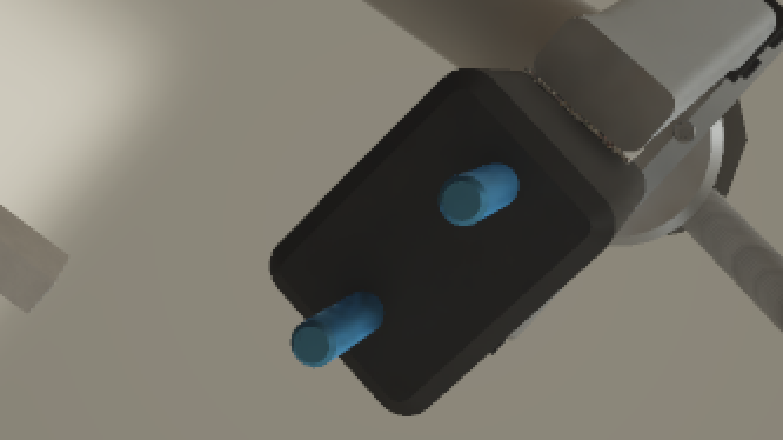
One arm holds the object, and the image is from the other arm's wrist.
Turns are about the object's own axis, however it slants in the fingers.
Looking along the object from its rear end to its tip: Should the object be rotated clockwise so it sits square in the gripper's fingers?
yes
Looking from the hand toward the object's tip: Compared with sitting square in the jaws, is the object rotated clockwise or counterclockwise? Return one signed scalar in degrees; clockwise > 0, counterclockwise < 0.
-5
